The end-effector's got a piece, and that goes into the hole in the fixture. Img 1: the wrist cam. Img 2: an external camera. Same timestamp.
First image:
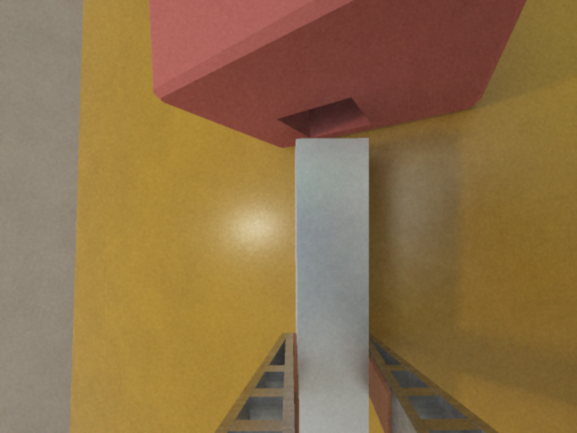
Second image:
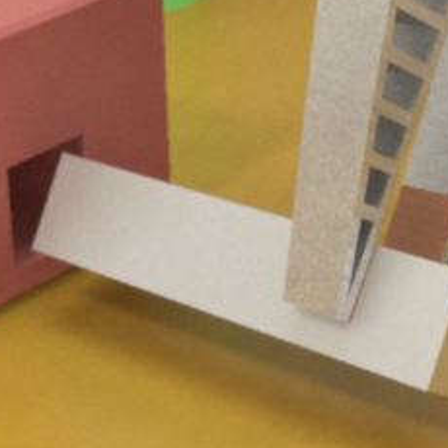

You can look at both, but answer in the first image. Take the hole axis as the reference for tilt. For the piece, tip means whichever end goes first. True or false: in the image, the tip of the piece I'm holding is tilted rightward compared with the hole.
True
